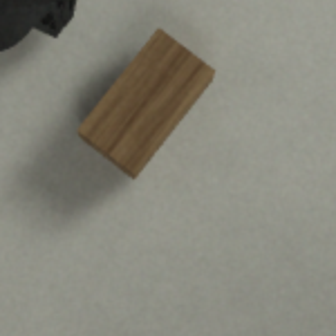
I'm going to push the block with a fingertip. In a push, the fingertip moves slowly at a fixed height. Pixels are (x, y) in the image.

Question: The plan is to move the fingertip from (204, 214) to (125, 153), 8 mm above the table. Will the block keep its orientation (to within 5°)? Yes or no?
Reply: No
